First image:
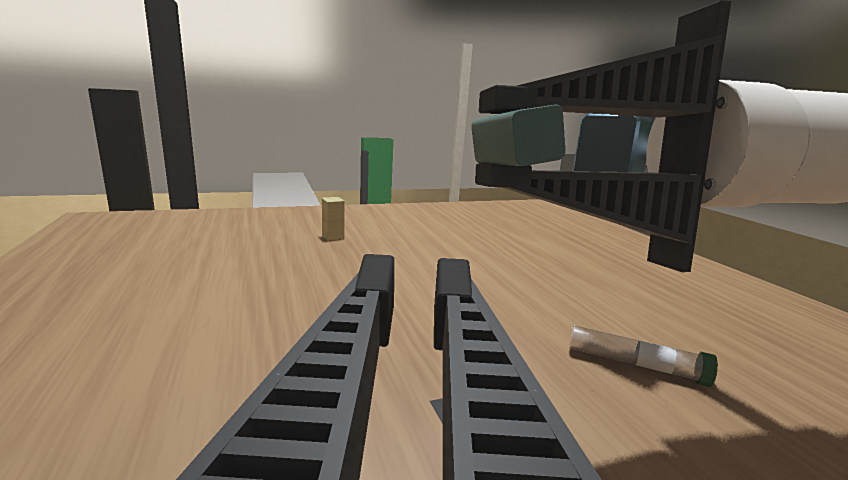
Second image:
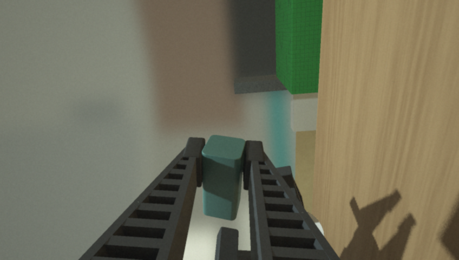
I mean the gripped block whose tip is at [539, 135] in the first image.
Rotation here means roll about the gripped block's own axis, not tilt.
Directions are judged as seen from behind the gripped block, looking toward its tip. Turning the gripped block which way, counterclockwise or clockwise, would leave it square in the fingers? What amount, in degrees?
counterclockwise, 10 deg
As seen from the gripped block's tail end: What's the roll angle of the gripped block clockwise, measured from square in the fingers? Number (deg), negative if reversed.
+10
